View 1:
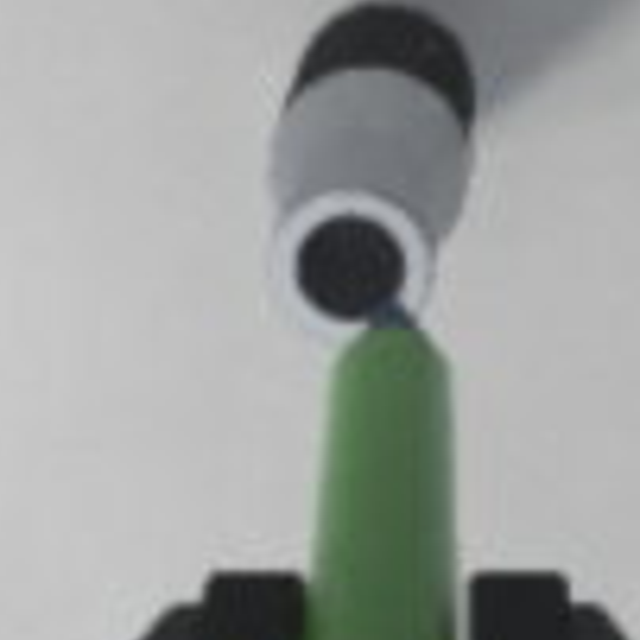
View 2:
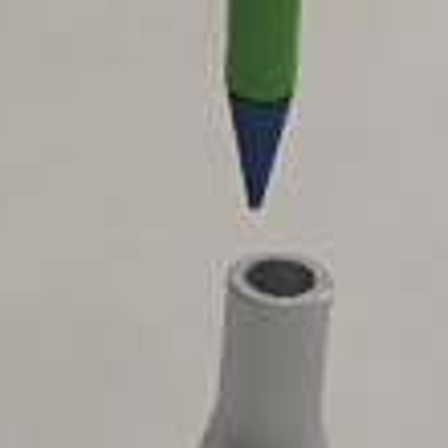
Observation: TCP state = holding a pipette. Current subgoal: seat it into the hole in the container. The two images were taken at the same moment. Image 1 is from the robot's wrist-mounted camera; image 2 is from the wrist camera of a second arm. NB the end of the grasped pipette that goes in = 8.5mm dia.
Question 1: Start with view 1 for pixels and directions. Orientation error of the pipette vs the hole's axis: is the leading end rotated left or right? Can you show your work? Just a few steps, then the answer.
Leading end at [394, 310]
50 mm back along its center line: [384, 567]
If it were straight, that would be at [362, 548]
The difference has a component of 24.4 px right
At about 16.48 px/mm, that's 24.4 / 16.48 = 1.5 mm
Its rear end leans asin(1.5 / 50) = 2° that way, so its leading end points left
So: left

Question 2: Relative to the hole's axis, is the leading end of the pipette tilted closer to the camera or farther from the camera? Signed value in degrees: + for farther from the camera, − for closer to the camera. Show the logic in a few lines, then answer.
Leading end at [394, 310]
50 mm back along its center line: [384, 567]
If it were straight, that would be at [362, 548]
The difference has a component of 15.9 px farther from the camera
At about 15.31 px/mm, that's 15.9 / 15.31 = 1.0 mm
Its rear end leans asin(1.0 / 50) = 1° that way, so its leading end points closer to the camera
So: -1

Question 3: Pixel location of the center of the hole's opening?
[350, 268]

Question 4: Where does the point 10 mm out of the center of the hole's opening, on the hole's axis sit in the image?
[343, 303]

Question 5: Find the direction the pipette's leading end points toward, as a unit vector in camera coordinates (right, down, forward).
[-0.03, -0.34, 0.94]

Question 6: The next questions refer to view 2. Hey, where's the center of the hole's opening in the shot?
[280, 277]

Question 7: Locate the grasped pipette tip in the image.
[254, 207]

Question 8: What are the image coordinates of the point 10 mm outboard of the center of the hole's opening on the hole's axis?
[286, 210]

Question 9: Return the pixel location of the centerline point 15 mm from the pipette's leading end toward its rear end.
[259, 100]

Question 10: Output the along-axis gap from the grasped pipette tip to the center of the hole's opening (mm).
10.2

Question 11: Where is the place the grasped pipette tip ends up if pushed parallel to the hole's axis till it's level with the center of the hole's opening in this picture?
[249, 276]

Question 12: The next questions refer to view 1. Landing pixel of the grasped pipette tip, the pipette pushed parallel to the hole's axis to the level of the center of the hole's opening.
[399, 273]

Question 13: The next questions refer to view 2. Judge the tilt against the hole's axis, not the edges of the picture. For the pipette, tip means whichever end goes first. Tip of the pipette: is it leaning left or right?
Right.

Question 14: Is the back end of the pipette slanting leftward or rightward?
It slants leftward.
